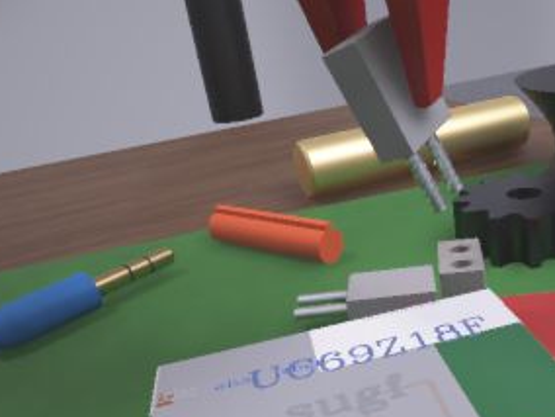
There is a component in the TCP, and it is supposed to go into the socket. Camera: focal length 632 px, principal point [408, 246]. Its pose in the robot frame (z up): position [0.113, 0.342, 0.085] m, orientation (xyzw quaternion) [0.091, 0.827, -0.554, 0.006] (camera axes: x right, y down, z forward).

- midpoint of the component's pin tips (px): [449, 199]
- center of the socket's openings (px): [459, 255]
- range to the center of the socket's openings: 14.3 cm
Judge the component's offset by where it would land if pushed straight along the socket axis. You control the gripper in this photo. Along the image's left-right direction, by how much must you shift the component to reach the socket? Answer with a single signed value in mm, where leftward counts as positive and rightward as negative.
-1.3 mm
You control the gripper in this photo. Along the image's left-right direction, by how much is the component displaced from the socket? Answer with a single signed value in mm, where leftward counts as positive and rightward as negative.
+1.3 mm
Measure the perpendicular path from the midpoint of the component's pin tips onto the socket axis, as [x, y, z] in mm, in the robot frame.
[-1.1, 1.0, 0.0]
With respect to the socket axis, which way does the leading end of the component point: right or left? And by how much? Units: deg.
21 deg right
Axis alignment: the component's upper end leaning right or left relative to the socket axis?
left
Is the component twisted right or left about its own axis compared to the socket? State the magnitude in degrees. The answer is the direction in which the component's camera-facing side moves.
32 deg left
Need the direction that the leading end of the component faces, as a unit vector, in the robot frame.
[-0.36, 0.01, -0.93]
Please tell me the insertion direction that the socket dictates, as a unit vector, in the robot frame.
[0.00, 0.00, -1.00]
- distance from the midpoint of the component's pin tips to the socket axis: 1.5 mm
